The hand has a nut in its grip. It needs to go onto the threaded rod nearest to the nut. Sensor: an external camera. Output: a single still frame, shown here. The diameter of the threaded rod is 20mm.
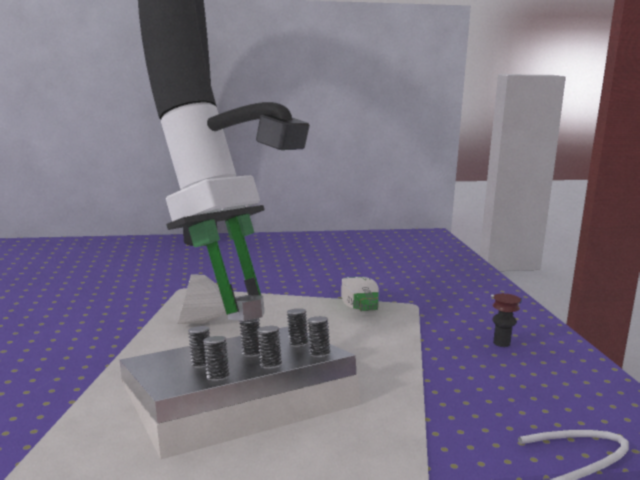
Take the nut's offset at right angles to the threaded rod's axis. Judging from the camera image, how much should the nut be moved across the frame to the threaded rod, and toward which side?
2.2 mm toward the right
